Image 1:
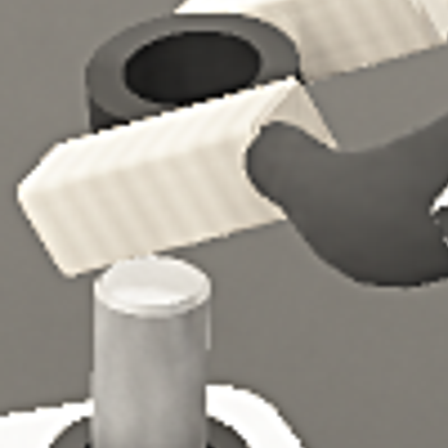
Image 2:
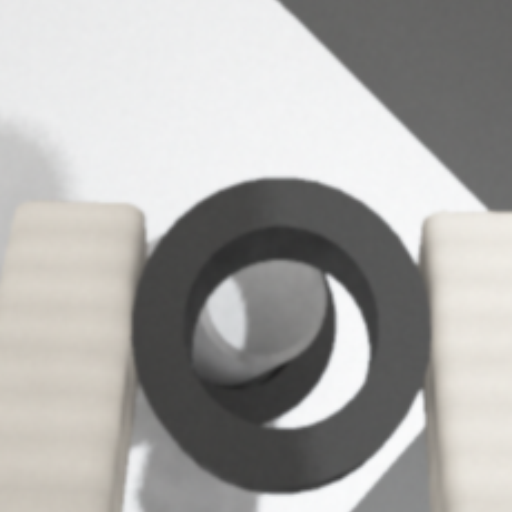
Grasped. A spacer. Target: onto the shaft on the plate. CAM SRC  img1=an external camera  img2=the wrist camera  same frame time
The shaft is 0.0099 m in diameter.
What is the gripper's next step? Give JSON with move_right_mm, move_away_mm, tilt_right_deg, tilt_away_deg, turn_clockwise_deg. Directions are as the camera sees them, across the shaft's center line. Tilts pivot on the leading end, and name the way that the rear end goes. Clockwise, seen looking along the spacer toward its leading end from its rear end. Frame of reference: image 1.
{"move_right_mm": -4.1, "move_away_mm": 2.4, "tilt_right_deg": 7, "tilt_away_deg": 6, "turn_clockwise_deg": 0}

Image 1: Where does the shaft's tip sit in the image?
[152, 280]

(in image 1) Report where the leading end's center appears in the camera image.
[204, 170]

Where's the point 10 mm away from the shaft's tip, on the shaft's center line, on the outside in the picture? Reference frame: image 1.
[154, 176]

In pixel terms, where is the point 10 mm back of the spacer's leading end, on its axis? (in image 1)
[192, 69]

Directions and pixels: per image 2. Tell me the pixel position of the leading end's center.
[280, 349]

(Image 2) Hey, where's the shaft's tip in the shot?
[263, 296]

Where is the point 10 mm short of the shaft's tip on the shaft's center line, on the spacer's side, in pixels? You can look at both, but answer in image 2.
[282, 279]

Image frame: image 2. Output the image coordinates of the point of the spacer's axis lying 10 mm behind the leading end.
[281, 324]

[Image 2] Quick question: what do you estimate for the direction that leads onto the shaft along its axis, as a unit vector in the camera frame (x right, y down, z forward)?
[-0.13, 0.37, 0.92]

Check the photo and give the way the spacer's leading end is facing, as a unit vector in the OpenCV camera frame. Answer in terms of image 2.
[0.01, 0.43, 0.90]

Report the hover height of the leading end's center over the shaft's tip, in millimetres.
11.9 mm

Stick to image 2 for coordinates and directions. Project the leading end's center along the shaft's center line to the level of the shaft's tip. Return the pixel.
[257, 362]

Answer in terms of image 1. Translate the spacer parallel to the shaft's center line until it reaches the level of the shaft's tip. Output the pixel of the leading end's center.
[201, 294]
